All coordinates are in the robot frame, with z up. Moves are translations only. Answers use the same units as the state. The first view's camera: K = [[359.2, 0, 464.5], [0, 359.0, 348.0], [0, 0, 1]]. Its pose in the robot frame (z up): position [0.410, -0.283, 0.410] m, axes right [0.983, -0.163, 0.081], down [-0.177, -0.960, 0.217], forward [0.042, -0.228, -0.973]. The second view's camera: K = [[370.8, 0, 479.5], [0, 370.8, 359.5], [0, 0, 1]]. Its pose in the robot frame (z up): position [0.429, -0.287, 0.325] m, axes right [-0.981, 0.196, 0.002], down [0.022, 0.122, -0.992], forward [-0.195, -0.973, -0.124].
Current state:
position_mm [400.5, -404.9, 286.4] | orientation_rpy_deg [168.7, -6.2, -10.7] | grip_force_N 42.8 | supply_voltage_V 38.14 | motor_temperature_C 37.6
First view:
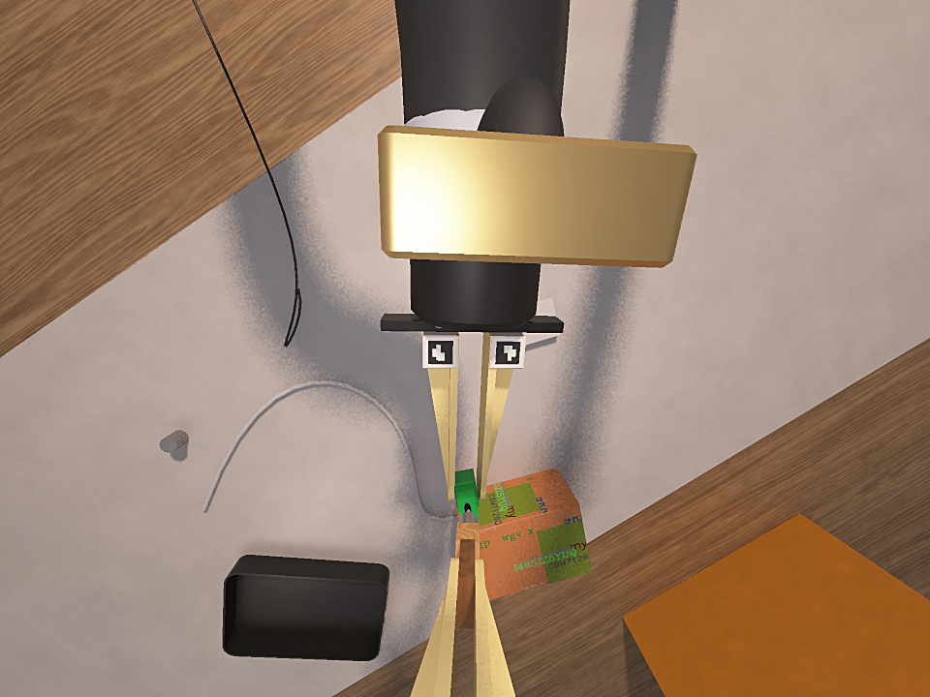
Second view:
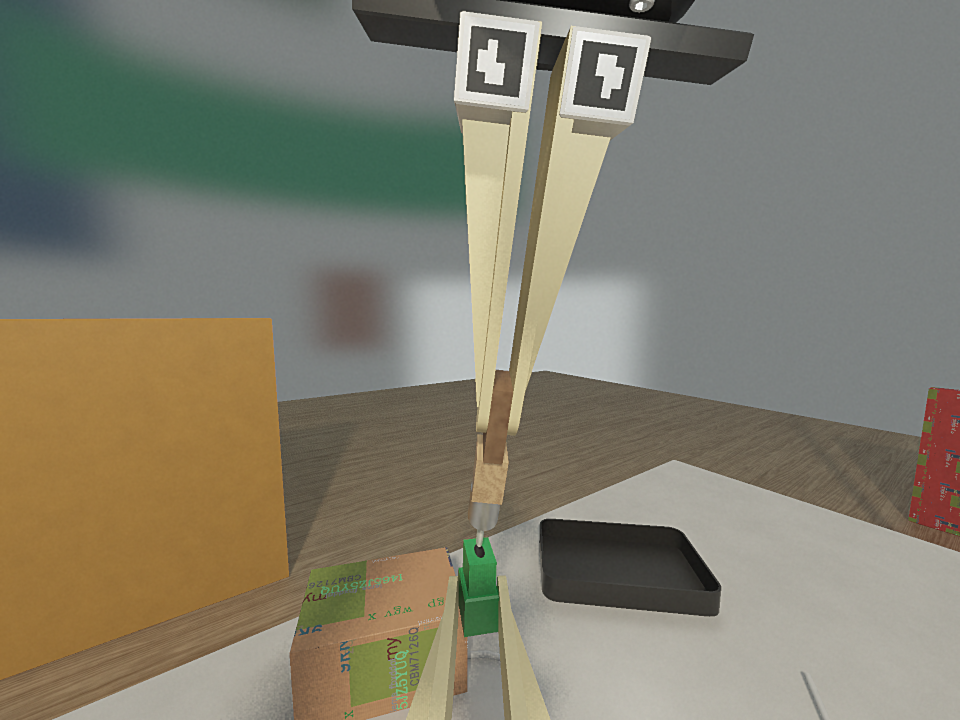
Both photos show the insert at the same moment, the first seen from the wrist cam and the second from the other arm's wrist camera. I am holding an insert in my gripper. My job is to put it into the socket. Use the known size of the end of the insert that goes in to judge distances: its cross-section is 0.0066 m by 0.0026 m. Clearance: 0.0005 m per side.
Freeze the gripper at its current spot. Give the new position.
[400.5, -404.9, 286.4]
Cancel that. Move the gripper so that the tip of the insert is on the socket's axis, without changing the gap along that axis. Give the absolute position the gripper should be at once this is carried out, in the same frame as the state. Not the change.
[400.6, -403.5, 286.3]
